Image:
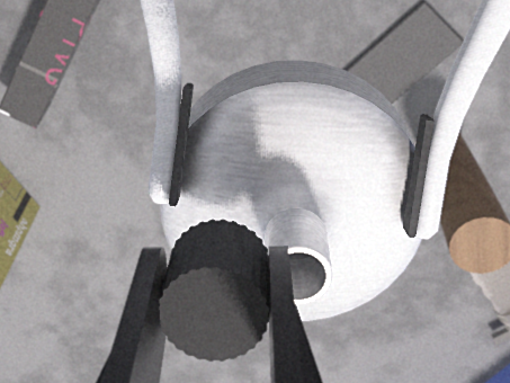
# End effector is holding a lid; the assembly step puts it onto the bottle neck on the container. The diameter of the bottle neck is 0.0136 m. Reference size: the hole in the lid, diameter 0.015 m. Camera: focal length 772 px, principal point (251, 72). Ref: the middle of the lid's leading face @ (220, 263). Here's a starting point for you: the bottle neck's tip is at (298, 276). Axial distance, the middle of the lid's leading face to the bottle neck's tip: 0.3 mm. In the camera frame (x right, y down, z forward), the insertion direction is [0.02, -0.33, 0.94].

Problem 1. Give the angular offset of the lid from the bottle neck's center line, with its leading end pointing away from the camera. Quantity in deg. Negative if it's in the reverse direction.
0
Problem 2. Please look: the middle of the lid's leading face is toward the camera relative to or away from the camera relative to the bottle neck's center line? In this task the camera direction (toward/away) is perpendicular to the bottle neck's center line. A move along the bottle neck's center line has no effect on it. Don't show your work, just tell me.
toward
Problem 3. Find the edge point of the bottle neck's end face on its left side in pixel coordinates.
(264, 275)
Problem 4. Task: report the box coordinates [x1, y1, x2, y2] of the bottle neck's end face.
[264, 246, 332, 305]
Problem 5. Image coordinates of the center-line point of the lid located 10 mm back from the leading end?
(216, 293)
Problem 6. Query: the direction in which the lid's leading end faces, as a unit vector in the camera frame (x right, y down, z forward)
[0.04, -0.33, 0.94]
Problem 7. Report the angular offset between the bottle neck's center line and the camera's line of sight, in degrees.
34 degrees
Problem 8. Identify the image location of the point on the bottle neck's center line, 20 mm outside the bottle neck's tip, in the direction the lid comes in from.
(303, 342)
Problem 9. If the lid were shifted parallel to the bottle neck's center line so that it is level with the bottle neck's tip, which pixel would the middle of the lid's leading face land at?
(220, 262)
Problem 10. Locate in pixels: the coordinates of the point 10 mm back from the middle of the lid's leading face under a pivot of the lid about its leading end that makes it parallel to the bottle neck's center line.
(217, 293)
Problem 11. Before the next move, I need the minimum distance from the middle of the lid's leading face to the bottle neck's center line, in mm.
15.9 mm
